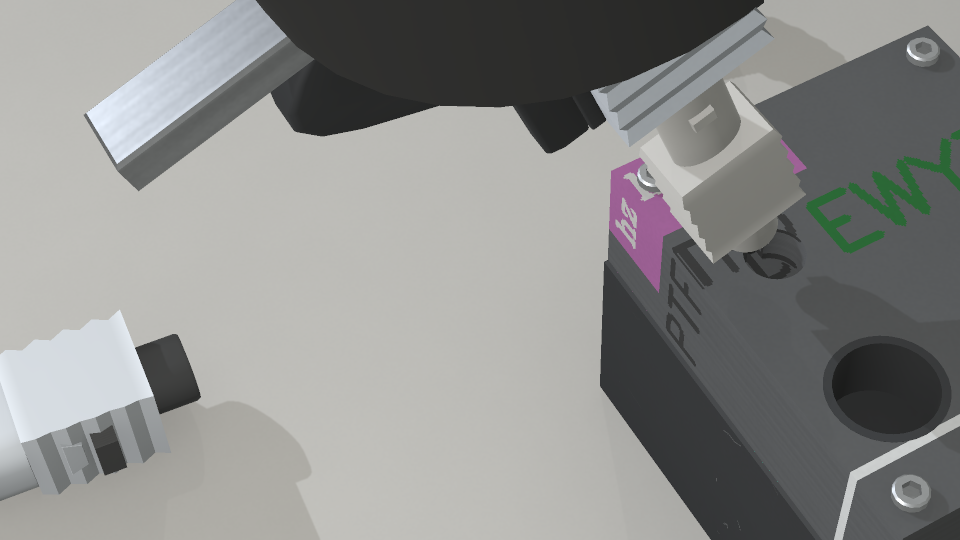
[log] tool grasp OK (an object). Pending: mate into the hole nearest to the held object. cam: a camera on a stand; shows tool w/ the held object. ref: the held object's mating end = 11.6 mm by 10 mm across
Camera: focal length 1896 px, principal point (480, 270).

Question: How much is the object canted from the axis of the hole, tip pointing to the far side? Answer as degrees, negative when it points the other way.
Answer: 14
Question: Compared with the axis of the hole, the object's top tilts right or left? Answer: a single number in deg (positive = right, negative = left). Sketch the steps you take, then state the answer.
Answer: Tip at (748, 226)
50 mm back along its center line: (674, 73)
If it were straight, that would be at (776, 13)
The difference has a component of 92.0 px left
At about 6.97 px/mm, that's 92.0 / 6.97 = 13.2 mm
Its top leans asin(13.2 / 50) = 15° that way, so its tip points right
Answer: -15
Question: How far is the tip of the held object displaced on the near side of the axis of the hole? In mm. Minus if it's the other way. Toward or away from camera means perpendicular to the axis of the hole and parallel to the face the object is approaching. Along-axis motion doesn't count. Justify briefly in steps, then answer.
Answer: Tip at (748, 226), hole at (774, 253)
Gap along the axis ≈ 8.9 mm
Pushed straight in, it lands at (744, 258)
Its miss has a component of 9.3 px to the near side
Scale that way ≈ 4.66 px/mm
Offset = 9.3 / 4.66 = 2.0 mm
Answer: 2.0
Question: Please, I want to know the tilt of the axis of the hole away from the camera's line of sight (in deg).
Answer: 38
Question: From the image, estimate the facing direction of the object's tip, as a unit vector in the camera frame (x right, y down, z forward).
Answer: [0.33, 0.42, 0.84]
